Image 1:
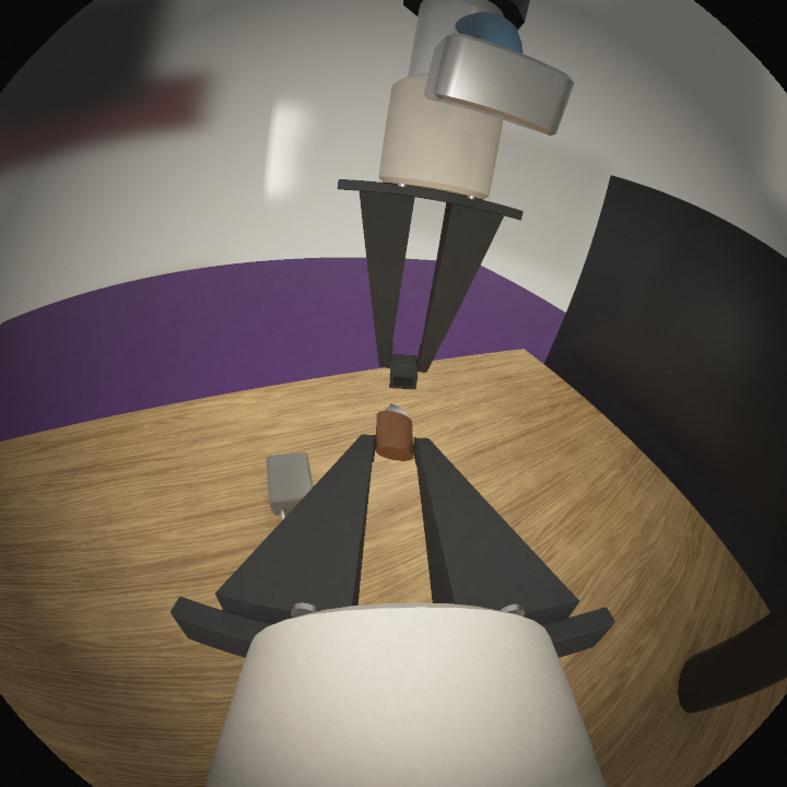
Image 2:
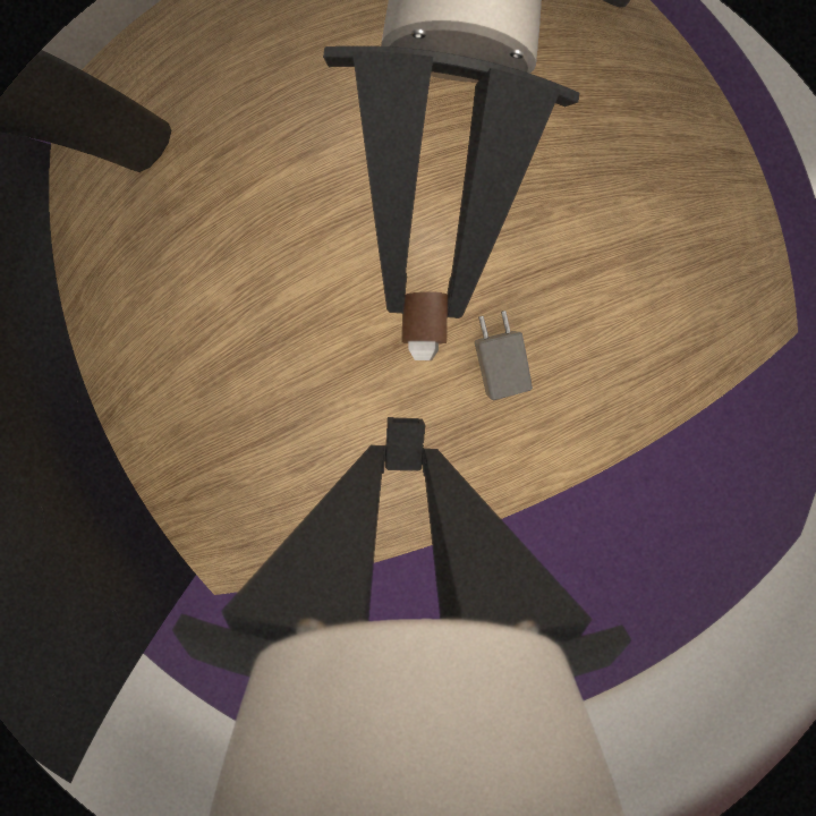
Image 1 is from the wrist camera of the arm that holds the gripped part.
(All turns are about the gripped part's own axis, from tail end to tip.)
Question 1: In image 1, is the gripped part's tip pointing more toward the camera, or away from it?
away

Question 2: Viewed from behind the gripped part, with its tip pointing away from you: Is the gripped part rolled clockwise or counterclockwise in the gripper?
clockwise

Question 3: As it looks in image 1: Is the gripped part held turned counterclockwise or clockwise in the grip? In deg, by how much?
clockwise, 25 degrees

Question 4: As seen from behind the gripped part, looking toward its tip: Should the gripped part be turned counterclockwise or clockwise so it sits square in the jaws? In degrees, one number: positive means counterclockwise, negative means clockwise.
+25
